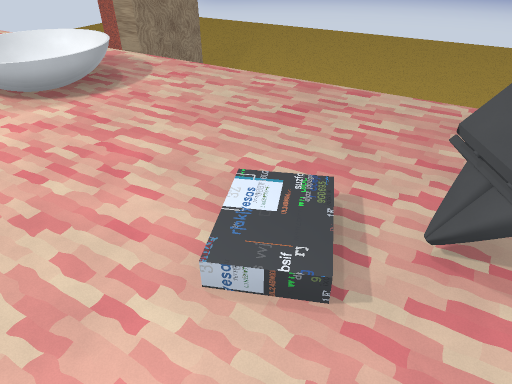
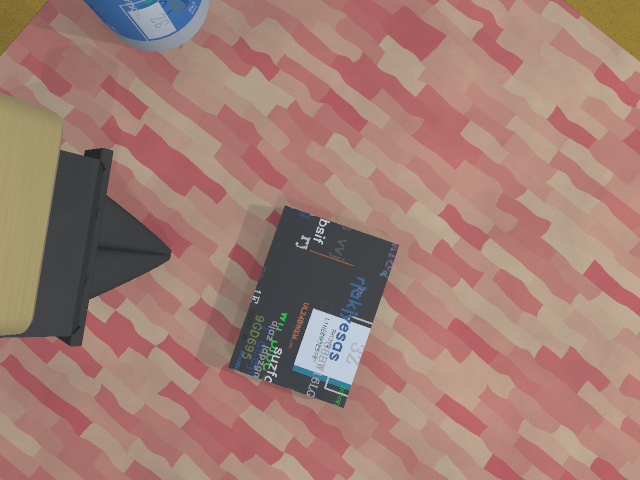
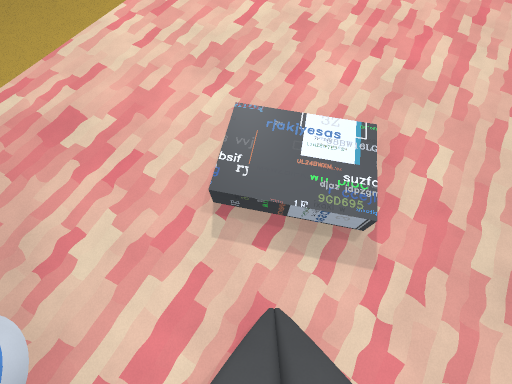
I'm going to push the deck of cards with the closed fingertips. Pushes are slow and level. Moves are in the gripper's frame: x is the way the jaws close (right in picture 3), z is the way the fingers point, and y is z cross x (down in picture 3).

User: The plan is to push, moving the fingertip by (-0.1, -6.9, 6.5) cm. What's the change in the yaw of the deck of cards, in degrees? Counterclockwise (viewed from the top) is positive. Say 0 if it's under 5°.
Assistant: -26
